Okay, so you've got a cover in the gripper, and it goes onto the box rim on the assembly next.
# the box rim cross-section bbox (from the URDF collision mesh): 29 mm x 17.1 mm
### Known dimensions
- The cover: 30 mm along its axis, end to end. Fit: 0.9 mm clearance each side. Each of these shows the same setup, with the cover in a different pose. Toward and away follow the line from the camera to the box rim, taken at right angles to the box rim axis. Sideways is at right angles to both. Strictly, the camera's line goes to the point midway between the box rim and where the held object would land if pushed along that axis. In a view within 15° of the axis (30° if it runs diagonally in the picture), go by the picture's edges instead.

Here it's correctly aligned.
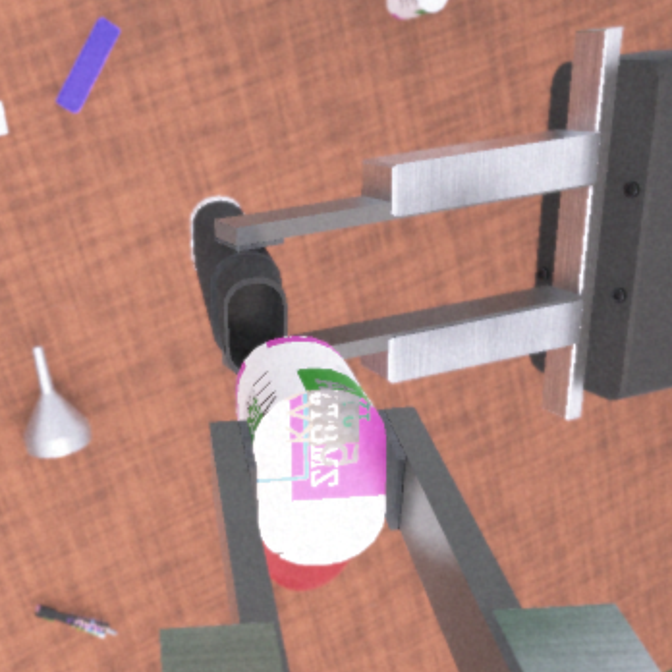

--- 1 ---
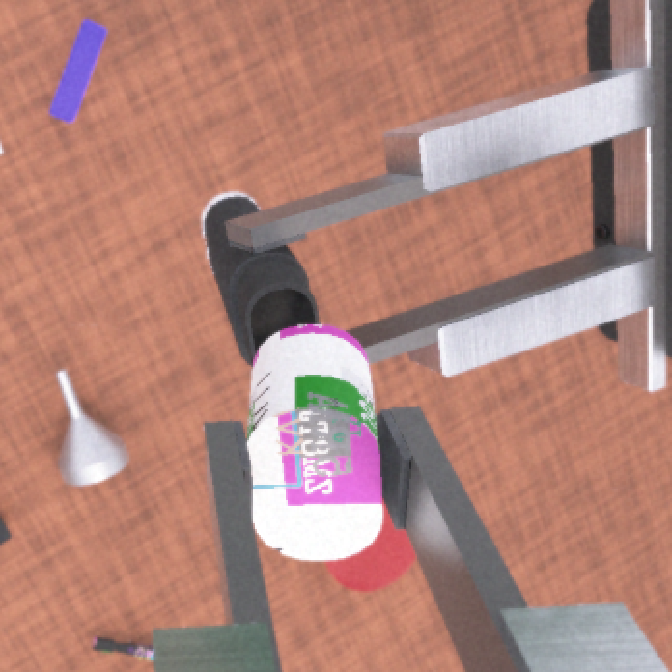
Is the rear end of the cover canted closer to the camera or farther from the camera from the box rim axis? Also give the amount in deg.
6° farther

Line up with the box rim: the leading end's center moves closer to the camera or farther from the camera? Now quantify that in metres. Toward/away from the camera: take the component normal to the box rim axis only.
0.002 m closer

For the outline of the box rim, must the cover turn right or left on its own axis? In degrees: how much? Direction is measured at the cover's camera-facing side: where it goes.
3° left

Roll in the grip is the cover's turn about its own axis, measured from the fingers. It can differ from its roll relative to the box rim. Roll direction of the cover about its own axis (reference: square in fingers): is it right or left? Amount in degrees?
5° left

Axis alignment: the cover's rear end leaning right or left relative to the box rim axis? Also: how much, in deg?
13° left

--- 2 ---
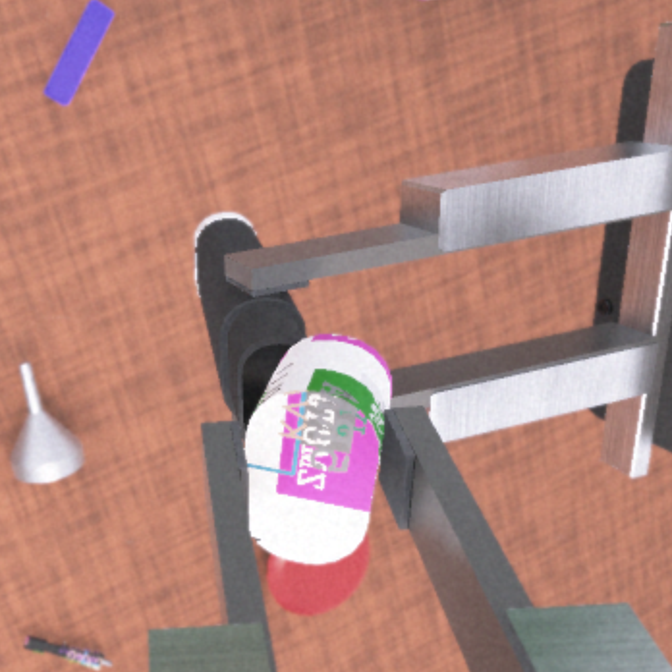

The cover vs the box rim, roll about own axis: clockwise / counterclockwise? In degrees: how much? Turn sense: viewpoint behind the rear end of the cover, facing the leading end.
7° clockwise

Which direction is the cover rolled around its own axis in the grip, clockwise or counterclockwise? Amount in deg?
8° clockwise

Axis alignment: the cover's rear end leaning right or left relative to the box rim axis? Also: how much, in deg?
18° left

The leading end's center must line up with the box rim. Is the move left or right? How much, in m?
0.009 m left

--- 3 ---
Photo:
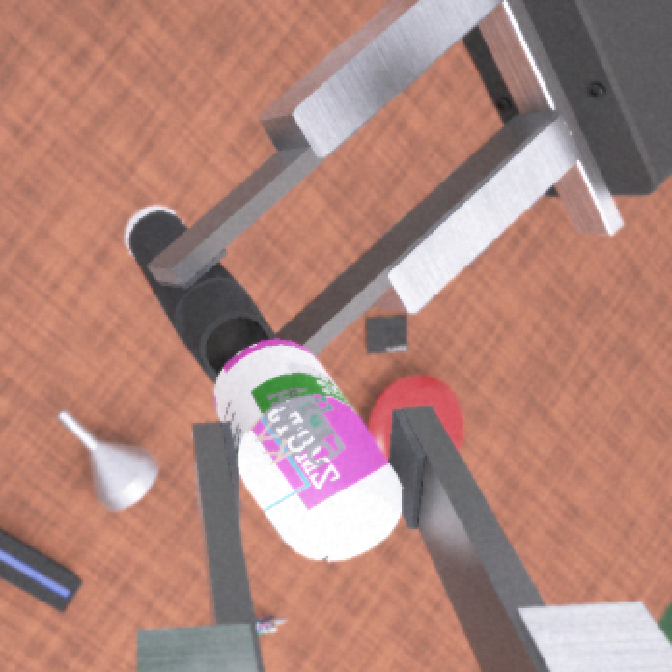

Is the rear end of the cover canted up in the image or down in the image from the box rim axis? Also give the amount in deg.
0°

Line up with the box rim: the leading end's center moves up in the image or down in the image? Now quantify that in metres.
0.000 m

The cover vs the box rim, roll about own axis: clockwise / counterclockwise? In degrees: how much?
1° clockwise

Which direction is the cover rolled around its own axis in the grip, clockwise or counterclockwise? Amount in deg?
29° counterclockwise

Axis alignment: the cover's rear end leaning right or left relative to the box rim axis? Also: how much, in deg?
5° left

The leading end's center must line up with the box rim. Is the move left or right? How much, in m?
0.000 m

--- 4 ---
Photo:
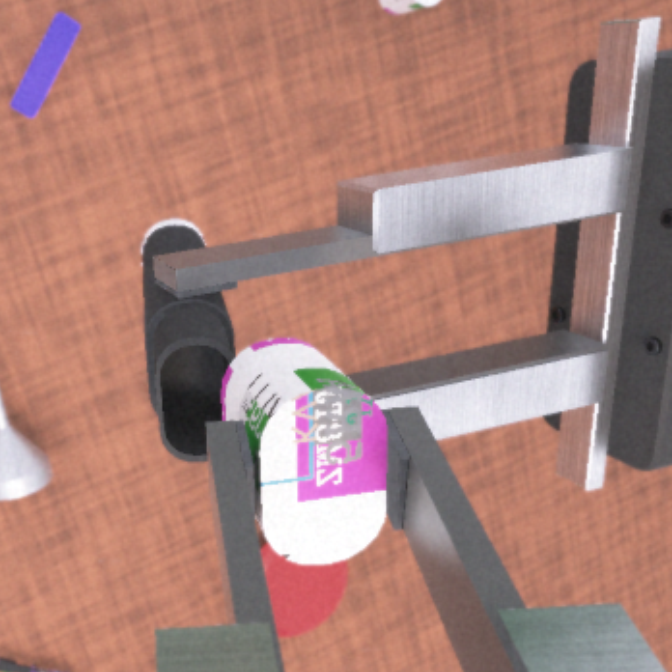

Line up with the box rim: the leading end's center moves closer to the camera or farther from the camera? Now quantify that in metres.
0.007 m closer

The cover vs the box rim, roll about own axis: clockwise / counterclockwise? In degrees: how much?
0°

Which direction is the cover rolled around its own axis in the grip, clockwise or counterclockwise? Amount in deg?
0°

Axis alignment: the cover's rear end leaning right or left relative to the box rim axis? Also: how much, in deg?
8° right

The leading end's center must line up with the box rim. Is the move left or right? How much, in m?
0.015 m left

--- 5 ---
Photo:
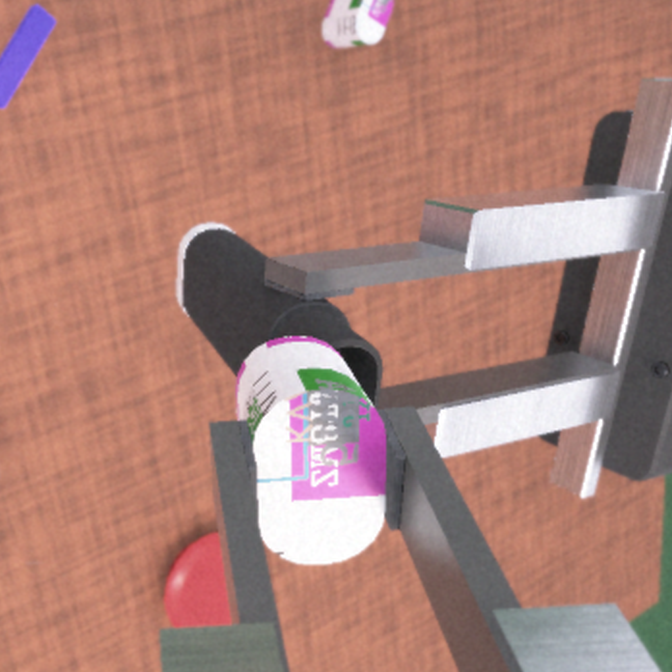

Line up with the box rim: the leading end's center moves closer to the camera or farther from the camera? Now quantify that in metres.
0.010 m farther

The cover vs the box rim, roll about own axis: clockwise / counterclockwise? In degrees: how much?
6° counterclockwise

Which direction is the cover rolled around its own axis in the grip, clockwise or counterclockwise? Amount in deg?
0°

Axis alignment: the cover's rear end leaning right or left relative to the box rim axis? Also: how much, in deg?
7° left

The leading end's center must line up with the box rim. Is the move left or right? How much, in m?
0.009 m right

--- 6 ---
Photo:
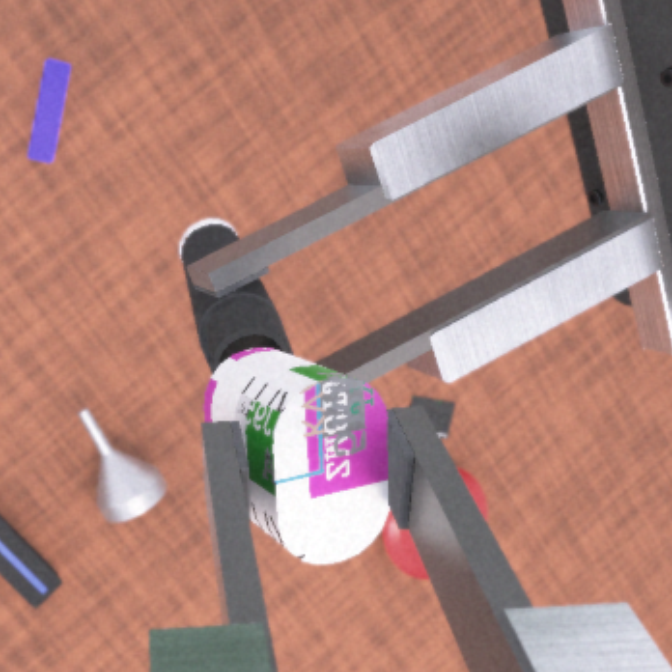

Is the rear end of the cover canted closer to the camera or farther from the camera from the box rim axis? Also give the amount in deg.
1° closer

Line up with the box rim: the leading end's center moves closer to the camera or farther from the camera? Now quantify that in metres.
0.001 m closer

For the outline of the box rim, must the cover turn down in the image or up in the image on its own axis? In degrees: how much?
18° down

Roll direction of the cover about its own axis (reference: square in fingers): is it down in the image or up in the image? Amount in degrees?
1° down

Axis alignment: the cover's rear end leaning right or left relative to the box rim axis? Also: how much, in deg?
21° right

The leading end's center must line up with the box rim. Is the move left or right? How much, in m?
0.004 m right

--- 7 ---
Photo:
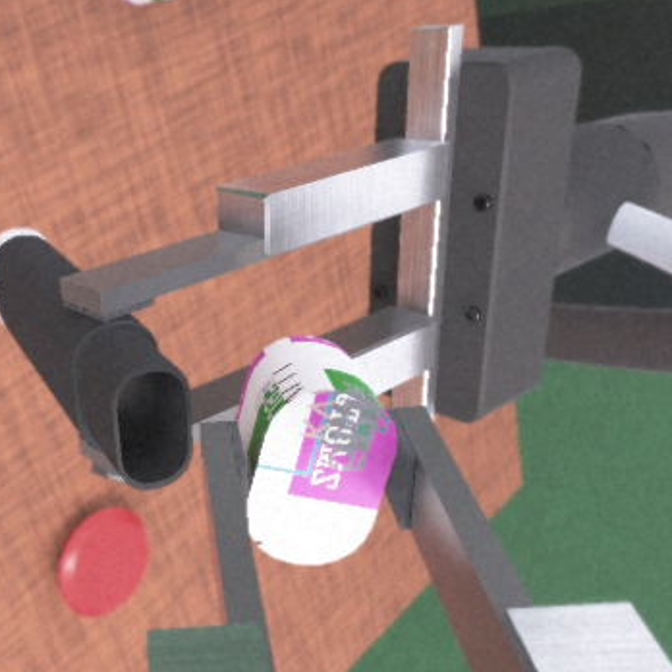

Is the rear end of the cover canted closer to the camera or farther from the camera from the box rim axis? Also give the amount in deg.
15° closer

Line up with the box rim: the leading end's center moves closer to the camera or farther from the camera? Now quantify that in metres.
0.019 m closer

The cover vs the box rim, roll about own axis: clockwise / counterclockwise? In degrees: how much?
16° clockwise

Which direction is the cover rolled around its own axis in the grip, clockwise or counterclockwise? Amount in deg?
16° clockwise

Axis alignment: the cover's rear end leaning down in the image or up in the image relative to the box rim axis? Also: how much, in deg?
13° down

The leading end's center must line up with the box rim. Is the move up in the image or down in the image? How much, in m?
0.022 m down
